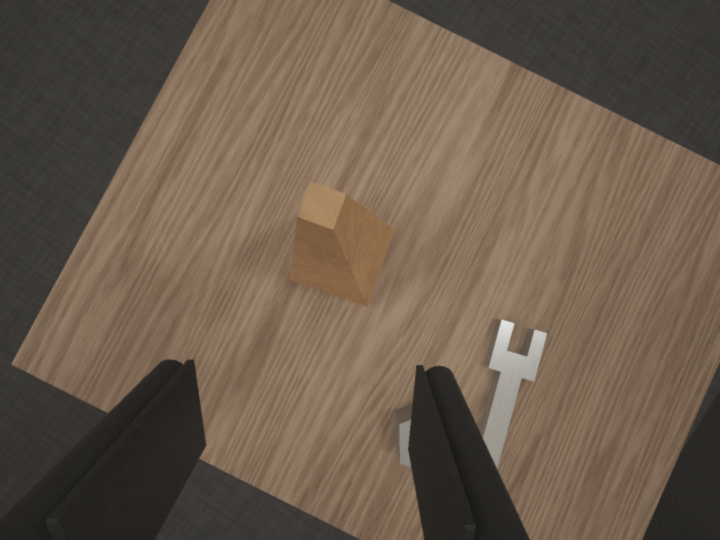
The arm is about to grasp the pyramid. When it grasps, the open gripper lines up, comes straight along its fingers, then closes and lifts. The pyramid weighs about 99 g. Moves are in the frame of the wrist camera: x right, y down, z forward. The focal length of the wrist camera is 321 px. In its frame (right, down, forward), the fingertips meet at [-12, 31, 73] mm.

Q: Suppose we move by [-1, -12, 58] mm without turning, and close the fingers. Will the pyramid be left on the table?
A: Yes.

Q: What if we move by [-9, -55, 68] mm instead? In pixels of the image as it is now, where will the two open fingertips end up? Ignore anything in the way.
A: [256, 213] and [365, 216]

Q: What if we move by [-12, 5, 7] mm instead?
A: [167, 411] and [359, 415]

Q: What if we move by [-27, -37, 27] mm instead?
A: [157, 250] and [312, 255]

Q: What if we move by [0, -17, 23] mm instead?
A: [239, 315] and [399, 319]

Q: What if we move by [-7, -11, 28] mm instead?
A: [223, 331] and [376, 335]

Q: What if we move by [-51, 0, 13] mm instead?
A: [35, 383] and [215, 387]

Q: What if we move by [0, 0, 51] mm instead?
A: [266, 348] and [390, 351]
